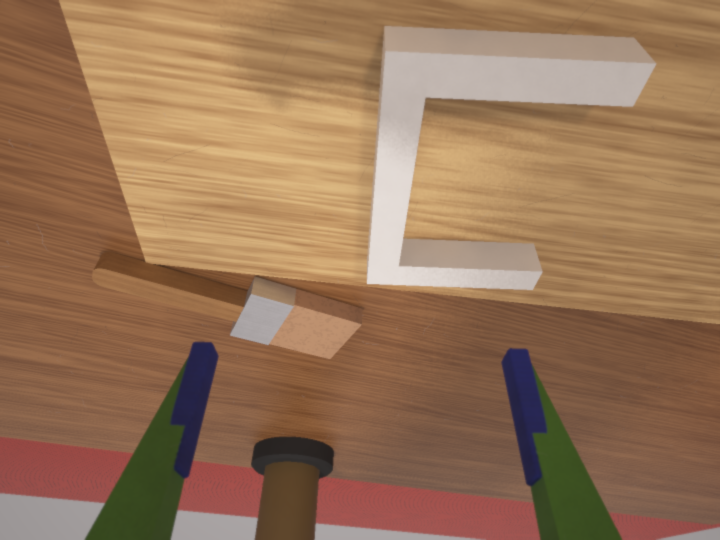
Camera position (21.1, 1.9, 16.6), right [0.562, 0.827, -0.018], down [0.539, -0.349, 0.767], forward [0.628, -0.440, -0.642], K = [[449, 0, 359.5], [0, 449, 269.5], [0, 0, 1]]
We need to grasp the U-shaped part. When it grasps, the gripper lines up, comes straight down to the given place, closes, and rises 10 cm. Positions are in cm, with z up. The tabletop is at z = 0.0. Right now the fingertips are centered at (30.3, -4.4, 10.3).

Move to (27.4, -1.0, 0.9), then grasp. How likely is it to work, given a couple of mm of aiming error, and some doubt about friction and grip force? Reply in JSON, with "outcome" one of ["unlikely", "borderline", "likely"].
{"outcome": "unlikely"}
